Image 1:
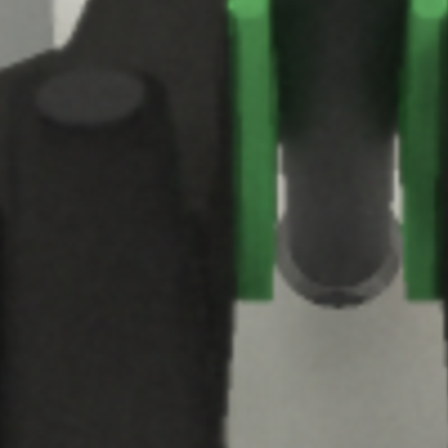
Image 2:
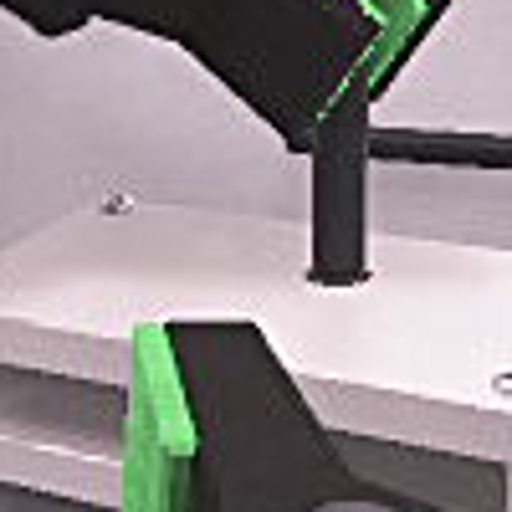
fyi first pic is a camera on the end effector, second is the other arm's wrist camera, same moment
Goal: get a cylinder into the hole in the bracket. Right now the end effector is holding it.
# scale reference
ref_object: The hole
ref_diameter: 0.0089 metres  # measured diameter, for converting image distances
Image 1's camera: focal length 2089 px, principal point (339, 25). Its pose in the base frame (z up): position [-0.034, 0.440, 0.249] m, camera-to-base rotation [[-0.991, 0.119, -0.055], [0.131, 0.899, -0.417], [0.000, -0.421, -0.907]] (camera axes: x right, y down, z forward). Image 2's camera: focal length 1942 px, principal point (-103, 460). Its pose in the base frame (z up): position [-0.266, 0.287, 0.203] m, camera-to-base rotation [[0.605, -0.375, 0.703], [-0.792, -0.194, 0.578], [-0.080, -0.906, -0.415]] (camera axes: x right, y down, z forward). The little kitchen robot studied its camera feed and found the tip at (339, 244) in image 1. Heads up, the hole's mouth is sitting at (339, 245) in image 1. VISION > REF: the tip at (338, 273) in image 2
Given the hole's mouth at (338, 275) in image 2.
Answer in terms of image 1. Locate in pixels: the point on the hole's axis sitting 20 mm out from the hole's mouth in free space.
(339, 135)
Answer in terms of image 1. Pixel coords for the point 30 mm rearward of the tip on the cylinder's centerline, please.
(339, 66)
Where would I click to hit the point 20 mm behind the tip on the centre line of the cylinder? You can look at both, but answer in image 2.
(340, 126)
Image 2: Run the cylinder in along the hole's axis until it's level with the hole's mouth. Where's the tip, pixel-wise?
(338, 275)
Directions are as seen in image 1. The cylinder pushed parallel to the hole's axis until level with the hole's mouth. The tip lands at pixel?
(339, 245)
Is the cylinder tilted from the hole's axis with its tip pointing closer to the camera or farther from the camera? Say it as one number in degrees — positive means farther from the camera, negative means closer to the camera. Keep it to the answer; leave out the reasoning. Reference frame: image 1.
0
